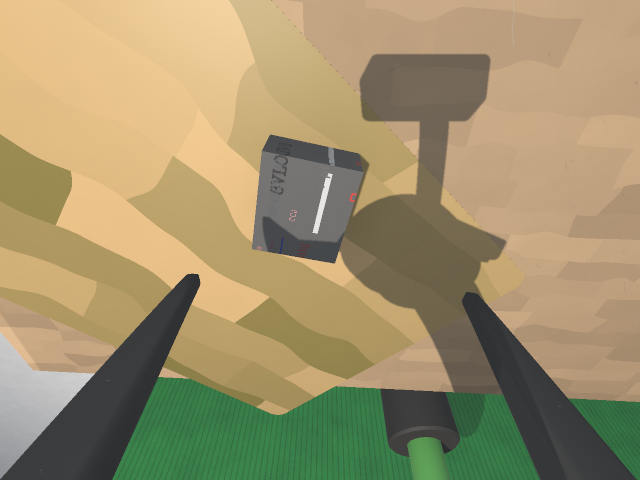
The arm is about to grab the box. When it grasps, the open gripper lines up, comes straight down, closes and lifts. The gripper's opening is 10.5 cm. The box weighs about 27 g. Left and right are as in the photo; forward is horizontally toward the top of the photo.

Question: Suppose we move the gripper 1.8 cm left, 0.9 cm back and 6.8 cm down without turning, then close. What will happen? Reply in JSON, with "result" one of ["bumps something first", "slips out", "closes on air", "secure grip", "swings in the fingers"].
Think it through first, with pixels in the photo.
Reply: Open fingertips: [211, 211] and [387, 224]
Their height above the table: 3.2 cm
Way in: clear.
Between the pads: nothing. They close 0.3 cm short of it.
Answer: {"result": "closes on air"}

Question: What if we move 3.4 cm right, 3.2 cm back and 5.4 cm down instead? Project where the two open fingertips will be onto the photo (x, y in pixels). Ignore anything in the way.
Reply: [299, 257] and [473, 269]

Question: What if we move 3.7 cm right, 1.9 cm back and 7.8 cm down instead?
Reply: [306, 217] and [469, 229]
